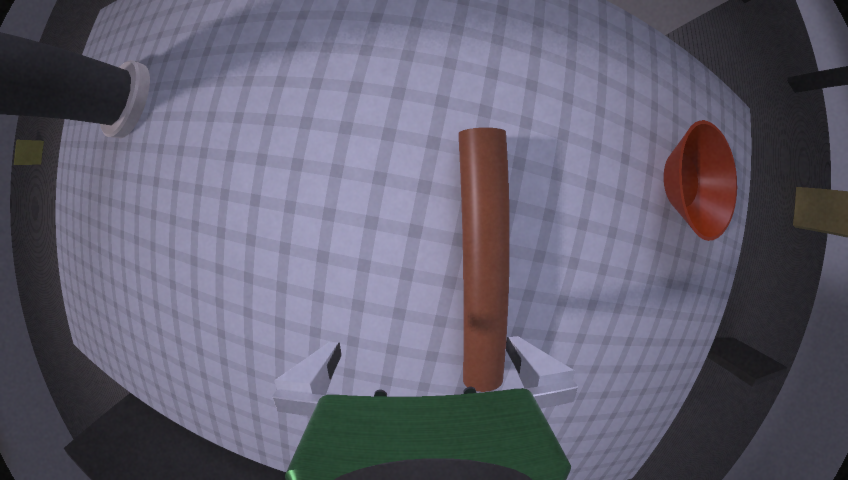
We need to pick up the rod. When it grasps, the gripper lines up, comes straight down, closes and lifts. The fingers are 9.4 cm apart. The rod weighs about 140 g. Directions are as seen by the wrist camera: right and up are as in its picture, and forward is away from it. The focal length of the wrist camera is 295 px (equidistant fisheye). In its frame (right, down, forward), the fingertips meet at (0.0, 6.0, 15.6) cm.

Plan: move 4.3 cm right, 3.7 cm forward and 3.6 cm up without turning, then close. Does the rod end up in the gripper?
No.

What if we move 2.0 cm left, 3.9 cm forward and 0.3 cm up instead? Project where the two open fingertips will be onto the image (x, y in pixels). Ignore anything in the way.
(328, 323) and (463, 321)

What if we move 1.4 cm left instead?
(318, 347) and (482, 345)
